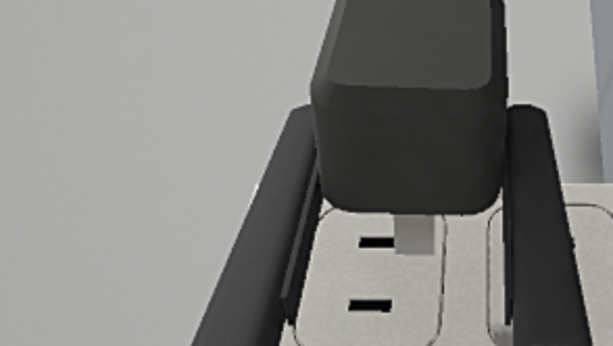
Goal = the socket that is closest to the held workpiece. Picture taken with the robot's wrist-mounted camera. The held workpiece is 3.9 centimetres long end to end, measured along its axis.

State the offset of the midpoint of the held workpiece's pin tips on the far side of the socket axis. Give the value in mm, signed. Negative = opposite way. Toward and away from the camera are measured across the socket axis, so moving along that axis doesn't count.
0

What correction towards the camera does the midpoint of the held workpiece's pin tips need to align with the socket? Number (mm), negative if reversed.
0

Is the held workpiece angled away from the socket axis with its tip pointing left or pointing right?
Left

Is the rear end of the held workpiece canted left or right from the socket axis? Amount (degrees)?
Right, 3 degrees

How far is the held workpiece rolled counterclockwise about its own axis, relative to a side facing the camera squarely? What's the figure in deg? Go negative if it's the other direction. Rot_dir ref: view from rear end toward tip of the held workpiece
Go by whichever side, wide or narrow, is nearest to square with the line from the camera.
-5
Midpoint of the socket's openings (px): (374, 272)
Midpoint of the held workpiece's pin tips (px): (418, 221)
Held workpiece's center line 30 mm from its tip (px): (416, 81)
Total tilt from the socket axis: 4 degrees
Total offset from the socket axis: 8 mm
